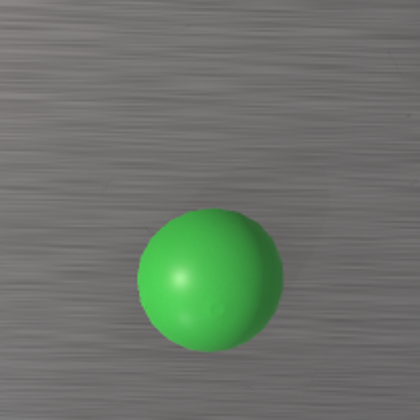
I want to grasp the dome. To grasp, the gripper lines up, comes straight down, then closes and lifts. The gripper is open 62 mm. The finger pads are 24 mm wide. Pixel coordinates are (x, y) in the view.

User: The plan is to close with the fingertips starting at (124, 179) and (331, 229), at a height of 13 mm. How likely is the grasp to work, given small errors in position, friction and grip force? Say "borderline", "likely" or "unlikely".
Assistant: unlikely
